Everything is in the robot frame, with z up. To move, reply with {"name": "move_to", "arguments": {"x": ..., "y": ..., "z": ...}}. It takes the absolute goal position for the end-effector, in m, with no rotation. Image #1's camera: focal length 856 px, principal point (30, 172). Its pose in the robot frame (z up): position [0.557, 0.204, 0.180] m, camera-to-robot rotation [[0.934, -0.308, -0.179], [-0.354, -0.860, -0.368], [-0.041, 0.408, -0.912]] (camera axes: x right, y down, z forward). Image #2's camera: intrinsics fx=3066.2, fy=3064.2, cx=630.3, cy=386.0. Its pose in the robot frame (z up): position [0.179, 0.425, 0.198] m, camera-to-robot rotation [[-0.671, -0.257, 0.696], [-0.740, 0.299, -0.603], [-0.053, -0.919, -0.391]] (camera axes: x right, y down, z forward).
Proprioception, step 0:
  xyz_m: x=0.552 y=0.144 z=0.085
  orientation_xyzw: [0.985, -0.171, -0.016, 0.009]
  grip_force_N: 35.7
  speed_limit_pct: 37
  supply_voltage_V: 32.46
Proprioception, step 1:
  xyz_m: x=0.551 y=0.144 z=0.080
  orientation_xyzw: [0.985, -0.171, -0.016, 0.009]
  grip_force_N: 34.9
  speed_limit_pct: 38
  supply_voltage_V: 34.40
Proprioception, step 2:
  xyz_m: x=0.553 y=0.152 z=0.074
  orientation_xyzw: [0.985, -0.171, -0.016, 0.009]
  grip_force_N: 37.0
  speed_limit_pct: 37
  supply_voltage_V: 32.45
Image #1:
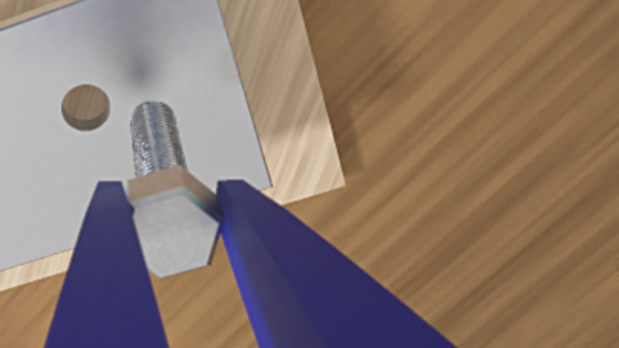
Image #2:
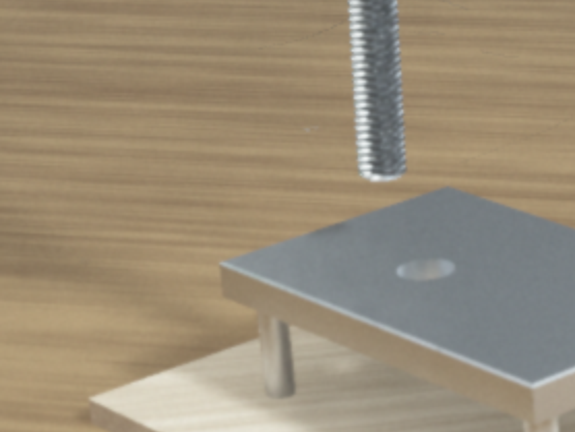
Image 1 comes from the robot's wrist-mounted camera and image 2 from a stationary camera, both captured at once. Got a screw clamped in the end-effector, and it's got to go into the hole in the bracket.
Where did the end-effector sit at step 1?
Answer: x=0.551 y=0.144 z=0.080

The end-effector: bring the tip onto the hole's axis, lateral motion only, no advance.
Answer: {"name": "move_to", "arguments": {"x": 0.542, "y": 0.154, "z": 0.074}}
